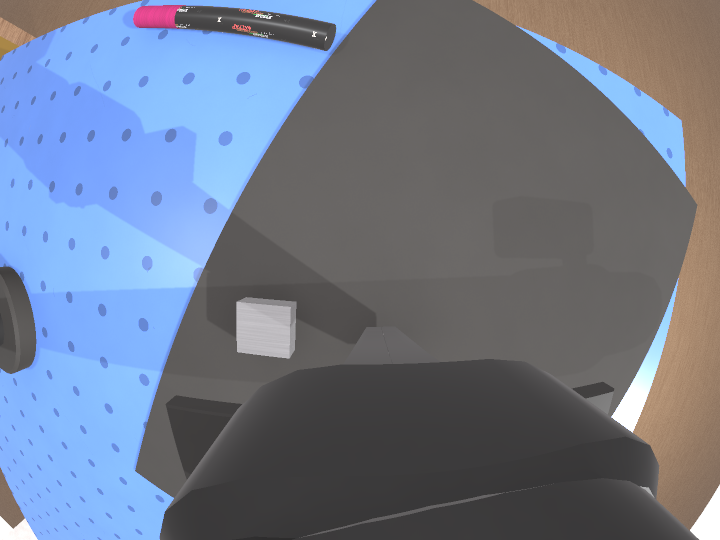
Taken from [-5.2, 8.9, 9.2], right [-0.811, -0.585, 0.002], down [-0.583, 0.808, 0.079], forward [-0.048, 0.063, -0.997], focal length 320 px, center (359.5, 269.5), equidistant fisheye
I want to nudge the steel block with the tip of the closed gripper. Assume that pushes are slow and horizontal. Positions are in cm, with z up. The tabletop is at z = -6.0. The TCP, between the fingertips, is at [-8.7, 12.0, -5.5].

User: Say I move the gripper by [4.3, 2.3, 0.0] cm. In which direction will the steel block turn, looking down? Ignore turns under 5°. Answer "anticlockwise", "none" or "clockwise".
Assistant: none
